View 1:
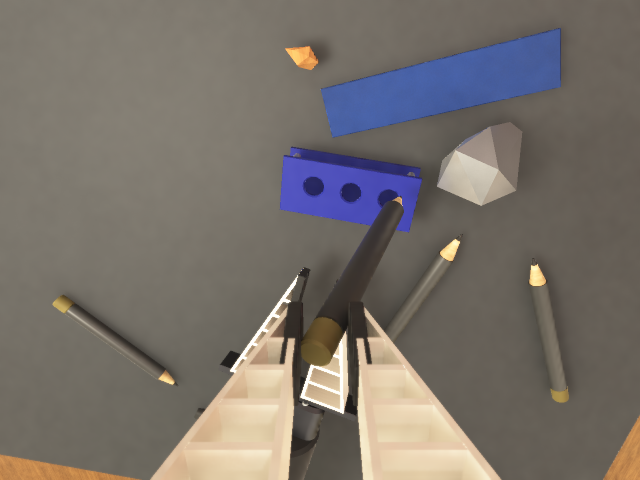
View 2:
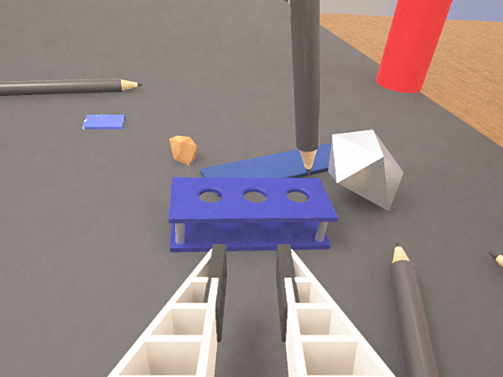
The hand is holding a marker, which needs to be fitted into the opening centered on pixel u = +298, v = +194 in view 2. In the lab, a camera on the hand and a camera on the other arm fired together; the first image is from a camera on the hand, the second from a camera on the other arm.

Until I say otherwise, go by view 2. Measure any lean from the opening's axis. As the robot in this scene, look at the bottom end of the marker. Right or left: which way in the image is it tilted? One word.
right
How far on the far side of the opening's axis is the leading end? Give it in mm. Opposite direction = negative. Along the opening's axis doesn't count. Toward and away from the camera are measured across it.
9
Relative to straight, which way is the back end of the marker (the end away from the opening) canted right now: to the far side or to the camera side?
Camera side
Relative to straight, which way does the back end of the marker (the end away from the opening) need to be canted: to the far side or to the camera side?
Far side
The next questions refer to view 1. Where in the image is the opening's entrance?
x=388, y=199
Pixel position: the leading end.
x=400, y=196
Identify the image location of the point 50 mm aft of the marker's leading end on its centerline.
x=380, y=233
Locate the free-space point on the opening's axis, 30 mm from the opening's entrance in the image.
x=387, y=218
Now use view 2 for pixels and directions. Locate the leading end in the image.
x=308, y=173
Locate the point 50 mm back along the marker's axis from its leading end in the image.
x=306, y=98
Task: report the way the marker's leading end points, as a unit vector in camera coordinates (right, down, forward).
[0.11, 0.75, 0.65]
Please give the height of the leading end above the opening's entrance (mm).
10 mm
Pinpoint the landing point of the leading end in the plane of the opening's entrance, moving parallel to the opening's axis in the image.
x=305, y=187
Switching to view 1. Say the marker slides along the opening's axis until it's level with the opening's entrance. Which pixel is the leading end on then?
x=400, y=191
